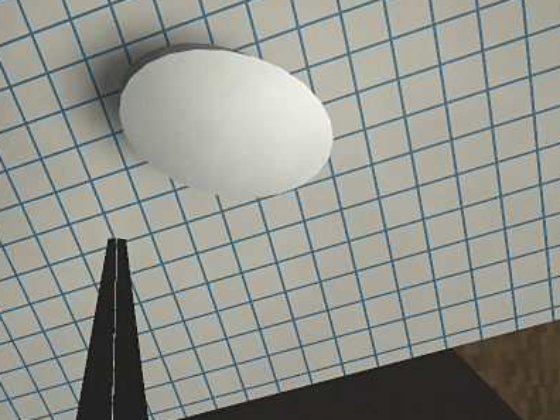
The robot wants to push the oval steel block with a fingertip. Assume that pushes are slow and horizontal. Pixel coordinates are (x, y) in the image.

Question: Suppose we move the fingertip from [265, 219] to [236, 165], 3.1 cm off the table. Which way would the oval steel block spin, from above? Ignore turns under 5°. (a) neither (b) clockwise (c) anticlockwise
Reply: a
